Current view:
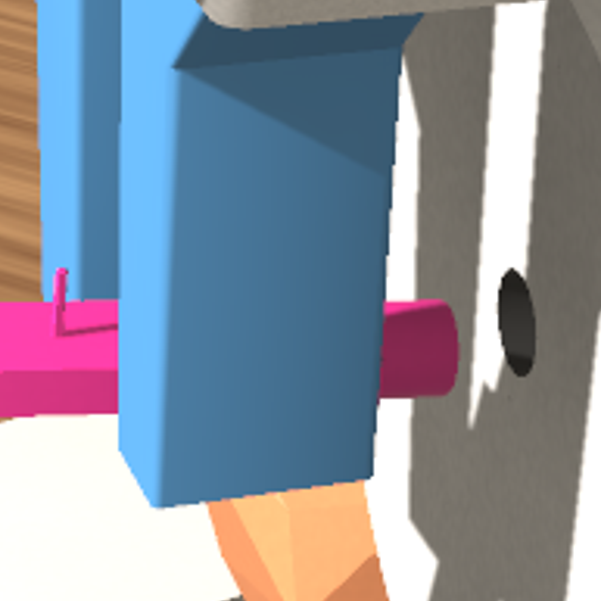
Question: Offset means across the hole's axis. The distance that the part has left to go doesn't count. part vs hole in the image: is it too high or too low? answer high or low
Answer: low

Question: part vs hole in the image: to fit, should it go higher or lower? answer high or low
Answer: high

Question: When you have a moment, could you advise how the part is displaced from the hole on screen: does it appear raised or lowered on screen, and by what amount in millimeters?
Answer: Lowered, 1.0 mm

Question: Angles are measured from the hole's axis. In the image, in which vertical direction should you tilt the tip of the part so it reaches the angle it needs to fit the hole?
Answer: Up

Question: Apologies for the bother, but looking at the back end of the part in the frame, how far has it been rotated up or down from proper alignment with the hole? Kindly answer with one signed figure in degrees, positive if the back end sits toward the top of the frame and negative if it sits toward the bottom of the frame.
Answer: +4°

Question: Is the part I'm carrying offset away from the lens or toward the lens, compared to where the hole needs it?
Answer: It's offset toward the lens.

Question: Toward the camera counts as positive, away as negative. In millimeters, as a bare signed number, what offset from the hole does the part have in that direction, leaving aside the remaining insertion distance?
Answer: 1.6

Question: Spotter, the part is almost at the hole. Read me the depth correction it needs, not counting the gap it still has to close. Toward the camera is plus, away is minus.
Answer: -1.6 mm
